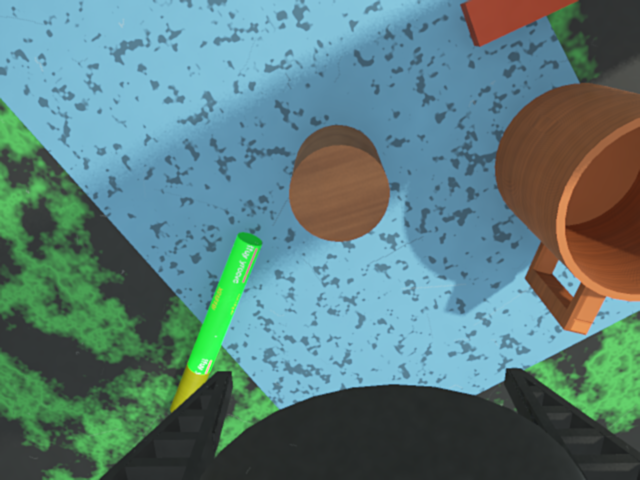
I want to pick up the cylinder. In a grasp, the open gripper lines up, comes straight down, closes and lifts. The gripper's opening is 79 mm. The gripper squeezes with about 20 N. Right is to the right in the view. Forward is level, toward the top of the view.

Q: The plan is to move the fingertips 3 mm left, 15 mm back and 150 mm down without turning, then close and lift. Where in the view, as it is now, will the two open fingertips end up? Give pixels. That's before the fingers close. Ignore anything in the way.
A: (272, 236) and (413, 233)

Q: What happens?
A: The fingers miss it, and close on air.
